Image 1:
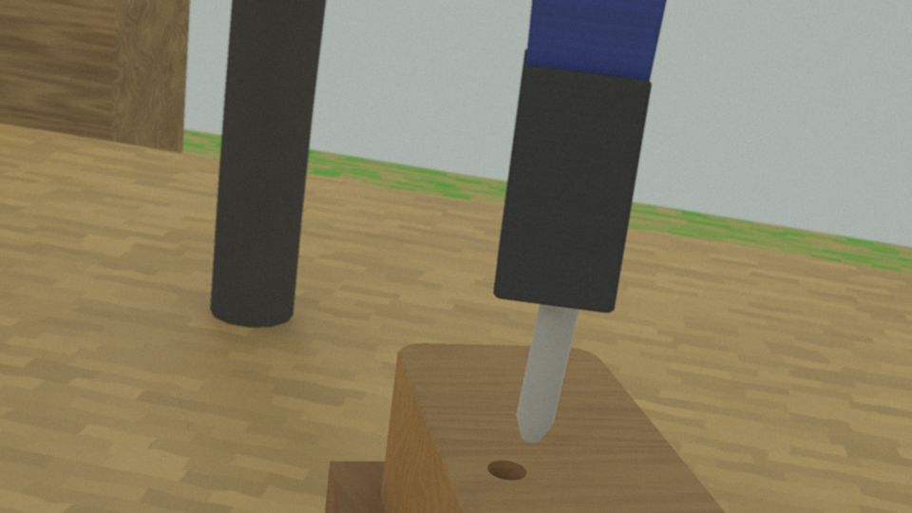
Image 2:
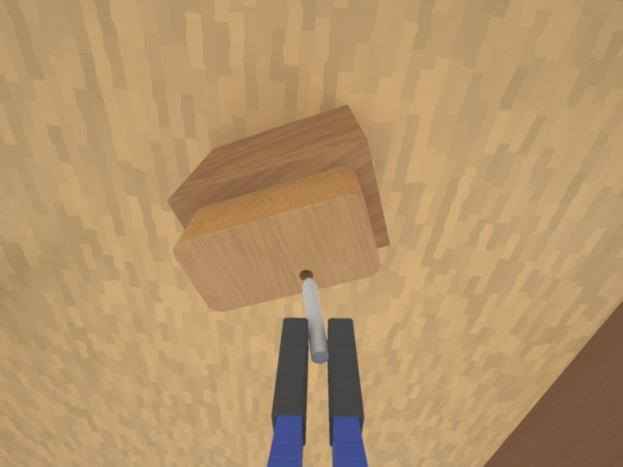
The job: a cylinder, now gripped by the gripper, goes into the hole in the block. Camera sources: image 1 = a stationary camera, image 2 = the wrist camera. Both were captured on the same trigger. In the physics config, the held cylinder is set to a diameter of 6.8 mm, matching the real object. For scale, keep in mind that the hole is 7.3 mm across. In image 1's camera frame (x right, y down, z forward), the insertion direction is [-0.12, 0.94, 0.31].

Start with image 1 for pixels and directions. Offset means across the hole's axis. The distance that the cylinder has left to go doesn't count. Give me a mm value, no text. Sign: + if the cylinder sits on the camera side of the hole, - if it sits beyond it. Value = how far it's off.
1.1
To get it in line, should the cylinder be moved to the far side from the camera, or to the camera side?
To the far side from the camera, 1.1 mm.
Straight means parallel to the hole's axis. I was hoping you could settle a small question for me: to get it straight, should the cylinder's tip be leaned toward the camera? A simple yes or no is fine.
Yes
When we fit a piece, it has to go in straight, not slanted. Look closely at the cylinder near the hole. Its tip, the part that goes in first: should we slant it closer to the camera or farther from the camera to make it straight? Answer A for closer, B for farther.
A
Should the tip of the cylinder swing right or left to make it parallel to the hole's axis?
right
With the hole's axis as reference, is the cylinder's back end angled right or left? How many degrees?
right, 3°
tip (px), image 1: [530, 436]
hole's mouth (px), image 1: [507, 470]
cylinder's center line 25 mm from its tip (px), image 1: [557, 314]
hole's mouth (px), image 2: [306, 275]
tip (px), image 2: [308, 280]
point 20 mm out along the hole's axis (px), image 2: [305, 303]
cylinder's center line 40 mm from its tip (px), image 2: [319, 347]
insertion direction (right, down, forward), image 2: [0.00, -0.53, 0.85]
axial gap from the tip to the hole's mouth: 8.0 mm
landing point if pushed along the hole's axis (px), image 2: [308, 270]
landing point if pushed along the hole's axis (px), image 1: [524, 476]
